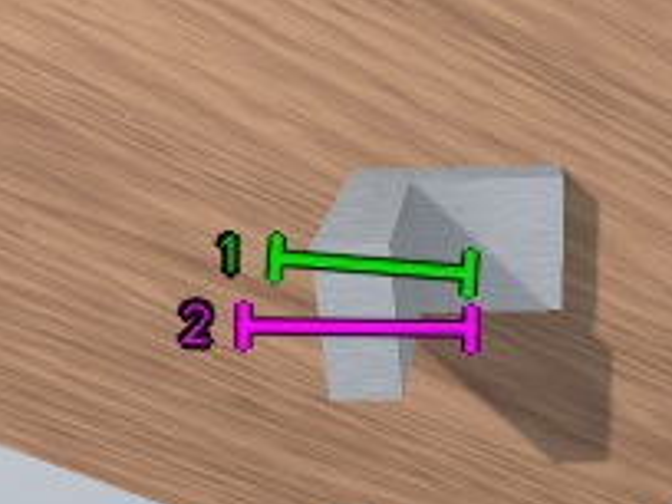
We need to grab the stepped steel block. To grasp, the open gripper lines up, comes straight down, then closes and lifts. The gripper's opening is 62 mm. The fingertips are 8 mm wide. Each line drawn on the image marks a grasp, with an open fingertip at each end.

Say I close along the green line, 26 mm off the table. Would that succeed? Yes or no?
Yes
